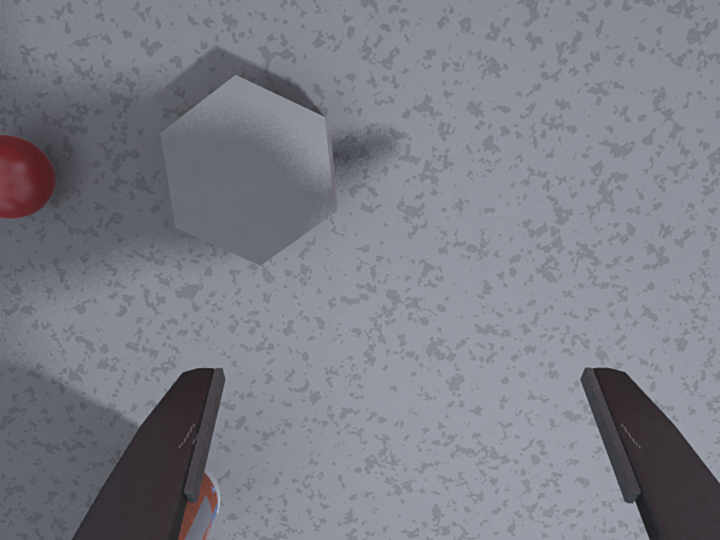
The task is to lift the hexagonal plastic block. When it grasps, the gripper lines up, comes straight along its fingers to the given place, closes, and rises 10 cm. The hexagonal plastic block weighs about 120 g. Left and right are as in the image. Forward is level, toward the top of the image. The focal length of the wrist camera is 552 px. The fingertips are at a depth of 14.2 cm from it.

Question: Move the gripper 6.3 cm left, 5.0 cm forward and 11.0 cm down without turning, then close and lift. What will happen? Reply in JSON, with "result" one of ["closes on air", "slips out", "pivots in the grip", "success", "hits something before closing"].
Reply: {"result": "success"}

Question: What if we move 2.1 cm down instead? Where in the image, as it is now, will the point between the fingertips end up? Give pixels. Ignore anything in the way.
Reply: [397, 346]

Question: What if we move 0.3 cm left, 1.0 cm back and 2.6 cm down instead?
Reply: [387, 369]

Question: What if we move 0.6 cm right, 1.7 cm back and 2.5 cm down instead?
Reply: [415, 394]

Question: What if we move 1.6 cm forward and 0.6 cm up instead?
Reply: [405, 318]
